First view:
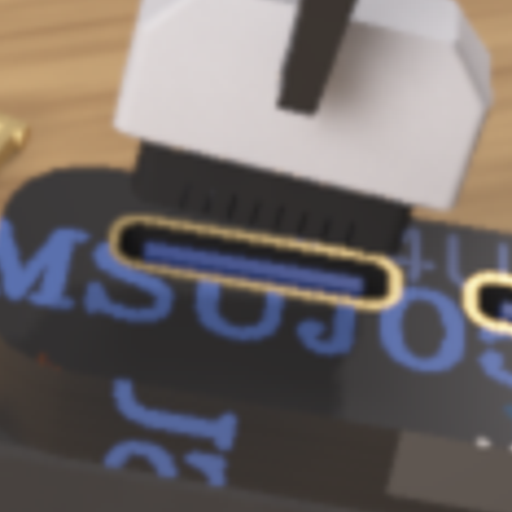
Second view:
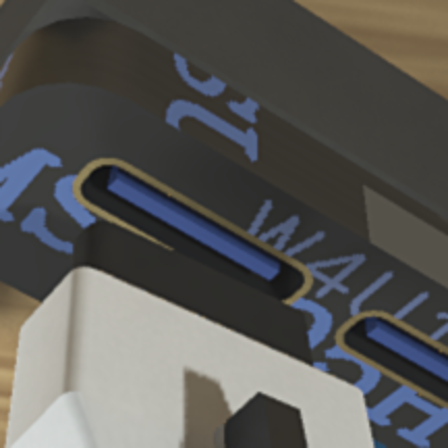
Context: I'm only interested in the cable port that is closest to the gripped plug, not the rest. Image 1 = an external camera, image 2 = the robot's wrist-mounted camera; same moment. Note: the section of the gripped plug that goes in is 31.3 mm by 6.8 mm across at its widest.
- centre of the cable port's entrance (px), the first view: [254, 261]
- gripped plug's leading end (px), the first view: [264, 213]
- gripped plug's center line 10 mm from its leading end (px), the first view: [285, 143]
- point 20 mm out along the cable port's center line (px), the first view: [278, 124]
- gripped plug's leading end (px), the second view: [192, 282]
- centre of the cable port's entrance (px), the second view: [194, 235]
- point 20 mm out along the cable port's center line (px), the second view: [183, 381]
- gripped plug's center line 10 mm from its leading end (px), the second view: [196, 358]
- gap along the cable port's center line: 7 mm
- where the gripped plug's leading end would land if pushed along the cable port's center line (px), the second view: [196, 235]
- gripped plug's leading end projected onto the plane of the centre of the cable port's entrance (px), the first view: [255, 260]
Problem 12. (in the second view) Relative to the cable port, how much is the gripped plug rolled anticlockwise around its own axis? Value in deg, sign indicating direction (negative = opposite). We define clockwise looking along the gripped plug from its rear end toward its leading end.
0
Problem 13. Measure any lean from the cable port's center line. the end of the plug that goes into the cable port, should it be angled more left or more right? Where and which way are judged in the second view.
right
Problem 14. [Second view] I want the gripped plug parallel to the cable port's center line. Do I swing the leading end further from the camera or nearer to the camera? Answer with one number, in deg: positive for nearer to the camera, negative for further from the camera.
0
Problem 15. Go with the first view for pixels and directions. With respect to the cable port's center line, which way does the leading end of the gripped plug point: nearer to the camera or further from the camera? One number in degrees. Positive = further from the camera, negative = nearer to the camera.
-3
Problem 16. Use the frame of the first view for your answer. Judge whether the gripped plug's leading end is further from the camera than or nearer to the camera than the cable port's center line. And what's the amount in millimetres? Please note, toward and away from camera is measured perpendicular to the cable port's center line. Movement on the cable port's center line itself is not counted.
0 mm
